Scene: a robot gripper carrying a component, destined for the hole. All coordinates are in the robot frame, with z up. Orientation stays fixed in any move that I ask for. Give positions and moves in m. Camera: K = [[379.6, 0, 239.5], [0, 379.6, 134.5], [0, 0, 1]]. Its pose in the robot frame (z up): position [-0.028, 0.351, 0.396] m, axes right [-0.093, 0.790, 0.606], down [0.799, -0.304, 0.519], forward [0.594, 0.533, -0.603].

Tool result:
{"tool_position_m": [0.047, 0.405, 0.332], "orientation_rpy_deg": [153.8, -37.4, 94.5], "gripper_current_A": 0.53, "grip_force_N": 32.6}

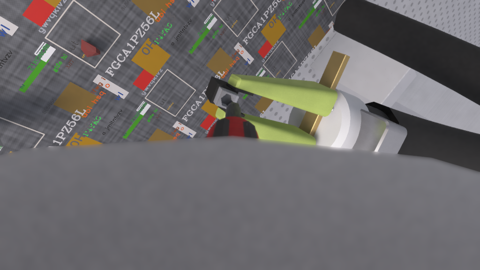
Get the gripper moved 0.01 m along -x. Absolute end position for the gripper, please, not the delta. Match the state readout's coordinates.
[0.037, 0.405, 0.332]
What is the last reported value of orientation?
[153.8, -37.4, 94.5]
